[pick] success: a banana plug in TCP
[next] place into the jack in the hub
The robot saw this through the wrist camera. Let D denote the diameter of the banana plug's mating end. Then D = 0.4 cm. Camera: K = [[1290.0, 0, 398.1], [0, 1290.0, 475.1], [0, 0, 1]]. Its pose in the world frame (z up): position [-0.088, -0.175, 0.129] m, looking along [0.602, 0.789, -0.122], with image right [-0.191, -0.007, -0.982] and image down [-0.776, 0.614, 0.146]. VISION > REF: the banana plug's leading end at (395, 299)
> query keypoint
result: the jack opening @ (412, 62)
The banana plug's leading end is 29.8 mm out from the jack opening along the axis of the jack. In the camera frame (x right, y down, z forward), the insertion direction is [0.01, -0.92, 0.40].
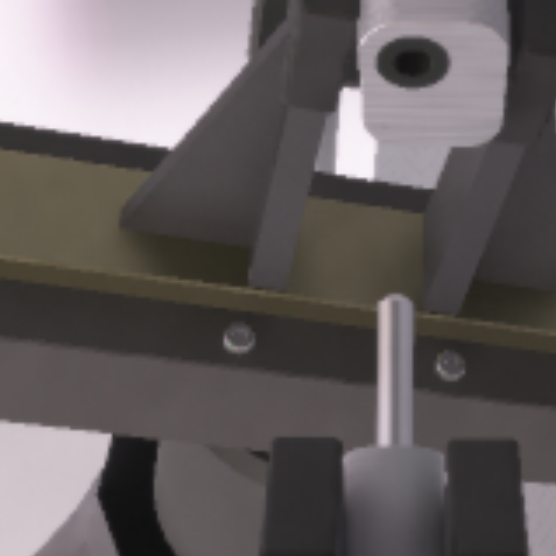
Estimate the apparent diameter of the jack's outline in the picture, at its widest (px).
38
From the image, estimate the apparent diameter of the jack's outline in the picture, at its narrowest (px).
26
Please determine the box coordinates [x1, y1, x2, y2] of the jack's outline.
[393, 49, 431, 76]
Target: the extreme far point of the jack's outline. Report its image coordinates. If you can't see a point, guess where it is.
(412, 76)
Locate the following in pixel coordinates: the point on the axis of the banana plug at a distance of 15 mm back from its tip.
(394, 430)
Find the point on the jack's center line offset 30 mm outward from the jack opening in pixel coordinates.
(410, 280)
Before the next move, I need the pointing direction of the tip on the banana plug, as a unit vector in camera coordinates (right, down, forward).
[0.00, -0.98, 0.22]
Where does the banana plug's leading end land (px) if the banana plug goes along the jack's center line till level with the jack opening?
(399, 87)
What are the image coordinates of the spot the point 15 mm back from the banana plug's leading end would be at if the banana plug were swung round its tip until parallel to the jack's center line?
(393, 420)
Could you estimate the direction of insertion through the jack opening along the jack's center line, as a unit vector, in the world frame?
[0.95, -0.24, -0.20]
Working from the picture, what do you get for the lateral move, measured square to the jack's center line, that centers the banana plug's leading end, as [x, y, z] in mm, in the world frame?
[-1.3, -4.1, -1.3]
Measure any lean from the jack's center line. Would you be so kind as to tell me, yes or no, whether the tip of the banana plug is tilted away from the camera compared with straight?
No
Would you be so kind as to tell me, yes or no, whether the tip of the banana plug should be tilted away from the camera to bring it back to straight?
Yes
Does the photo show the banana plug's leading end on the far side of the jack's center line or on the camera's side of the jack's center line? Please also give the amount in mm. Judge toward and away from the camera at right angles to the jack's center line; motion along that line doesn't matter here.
4.3 mm to the far side
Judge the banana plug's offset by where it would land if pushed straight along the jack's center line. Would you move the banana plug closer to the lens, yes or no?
Yes
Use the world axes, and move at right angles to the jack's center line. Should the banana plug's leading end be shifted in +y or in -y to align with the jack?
-y
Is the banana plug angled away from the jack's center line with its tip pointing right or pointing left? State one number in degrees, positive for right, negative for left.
-1
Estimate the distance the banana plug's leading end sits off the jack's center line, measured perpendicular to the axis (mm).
4.5
